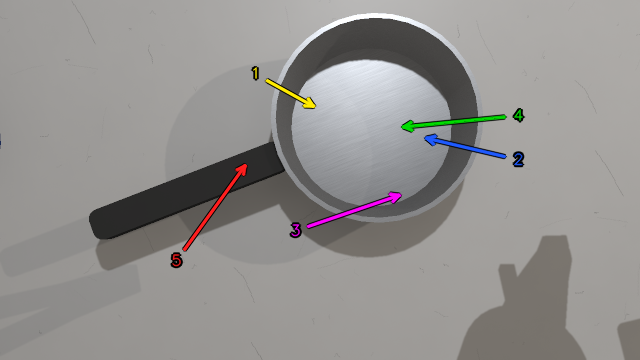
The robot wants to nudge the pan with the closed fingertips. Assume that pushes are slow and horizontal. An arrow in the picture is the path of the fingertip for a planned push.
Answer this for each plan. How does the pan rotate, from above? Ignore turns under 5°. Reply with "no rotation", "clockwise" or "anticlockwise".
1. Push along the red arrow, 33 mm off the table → clockwise
